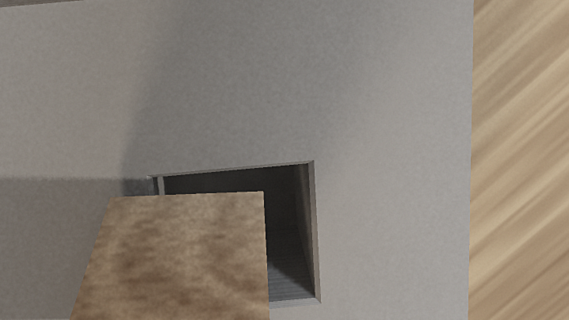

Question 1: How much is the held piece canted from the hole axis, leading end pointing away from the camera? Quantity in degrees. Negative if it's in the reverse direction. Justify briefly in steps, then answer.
Leading end at x=191, y=259
10 mm back along its center line: x=188, y=293
If it were straight, that would be at x=191, y=293
The difference has a component of 0.1 px away from the camera
At about 5.71 px/mm, that's 0.1 / 5.71 = 0.0 mm
Its rear end leans asin(0.0 / 10) = 0° that way
=> 0

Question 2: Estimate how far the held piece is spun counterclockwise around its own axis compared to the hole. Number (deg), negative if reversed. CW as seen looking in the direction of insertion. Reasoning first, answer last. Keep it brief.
Across its leading end, its midline runs from x=121, y=262 to x=262, y=257
Matched to the hole, that would run from x=121, y=264 to x=262, y=255
So it's rolled about 2° clockwise
=> -2

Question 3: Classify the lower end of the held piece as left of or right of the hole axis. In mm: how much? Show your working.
Leading end at x=191, y=259, hole at x=236, y=241
Gap along the axis ≈ 3.0 mm
Pushed straight in, it lands at x=191, y=250
Its miss has a component of 45.4 px left
Scale that way ≈ 6.01 px/mm
Offset = 45.4 / 6.01 = 7.6 mm
=> 7.6 mm left

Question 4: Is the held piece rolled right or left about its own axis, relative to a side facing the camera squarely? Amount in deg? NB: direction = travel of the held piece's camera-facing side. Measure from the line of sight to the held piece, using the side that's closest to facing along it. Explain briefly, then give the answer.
Across its leading end, its midline runs from x=121, y=262 to x=262, y=257
Square to the camera, that would run from x=121, y=252 to x=262, y=267
So it's rolled about 9° left
=> 9° left

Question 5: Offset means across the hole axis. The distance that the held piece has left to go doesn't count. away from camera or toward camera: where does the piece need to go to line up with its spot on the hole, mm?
toward camera, 1.2 mm

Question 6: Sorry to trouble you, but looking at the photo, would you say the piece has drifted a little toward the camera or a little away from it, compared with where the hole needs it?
away

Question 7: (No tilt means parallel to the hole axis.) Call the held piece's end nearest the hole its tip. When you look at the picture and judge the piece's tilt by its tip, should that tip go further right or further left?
The tip should go further left.
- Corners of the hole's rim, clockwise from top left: x=152, y=179, x=309, y=165, x=316, y=300, x=168, y=314
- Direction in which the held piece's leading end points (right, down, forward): [0.01, -0.34, 0.94]
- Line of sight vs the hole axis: 29°
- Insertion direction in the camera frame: [-0.05, -0.33, 0.94]
